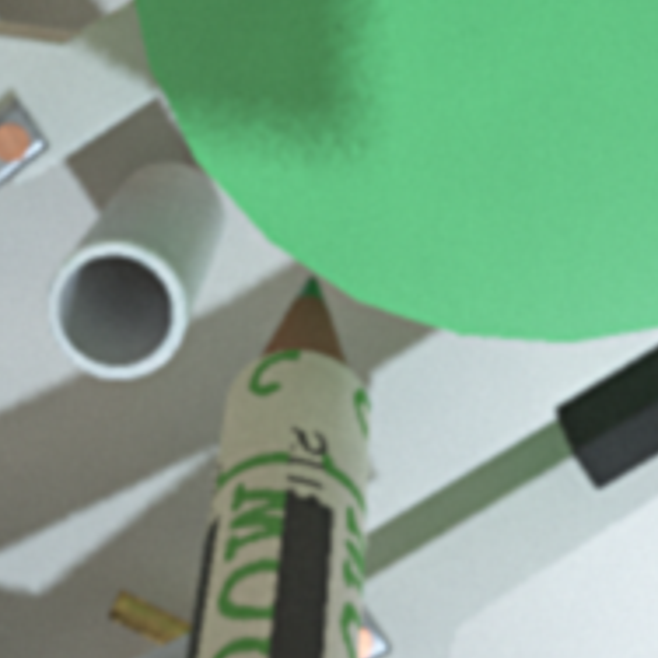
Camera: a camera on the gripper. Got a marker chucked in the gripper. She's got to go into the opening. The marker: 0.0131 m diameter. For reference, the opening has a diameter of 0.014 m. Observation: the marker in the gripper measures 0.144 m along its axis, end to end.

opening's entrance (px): (115, 311)
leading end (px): (312, 282)
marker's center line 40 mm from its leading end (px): (284, 545)
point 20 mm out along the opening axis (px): (88, 358)
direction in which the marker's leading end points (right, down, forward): [0.11, -0.51, 0.85]
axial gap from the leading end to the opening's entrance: 28.8 mm
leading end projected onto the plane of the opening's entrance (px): (322, 222)
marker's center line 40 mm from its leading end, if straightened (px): (290, 403)
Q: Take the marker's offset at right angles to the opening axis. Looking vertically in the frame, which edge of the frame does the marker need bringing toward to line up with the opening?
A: The bottom edge
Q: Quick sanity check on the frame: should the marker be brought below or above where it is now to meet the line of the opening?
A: Below
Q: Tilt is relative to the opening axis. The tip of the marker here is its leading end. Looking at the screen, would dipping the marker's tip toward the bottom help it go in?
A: Yes
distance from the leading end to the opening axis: 26.9 mm
